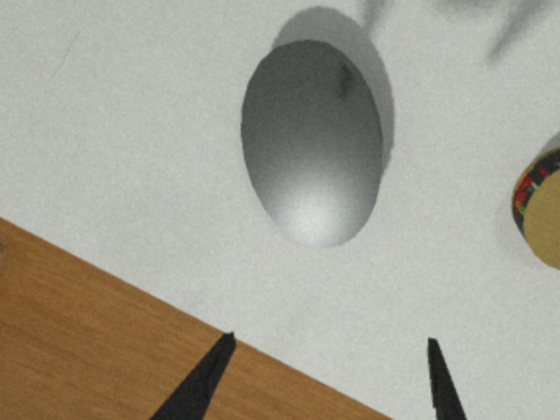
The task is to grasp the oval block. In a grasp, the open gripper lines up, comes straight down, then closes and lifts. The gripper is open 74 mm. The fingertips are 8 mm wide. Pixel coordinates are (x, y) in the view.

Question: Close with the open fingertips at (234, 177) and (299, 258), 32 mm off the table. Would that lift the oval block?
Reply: No.
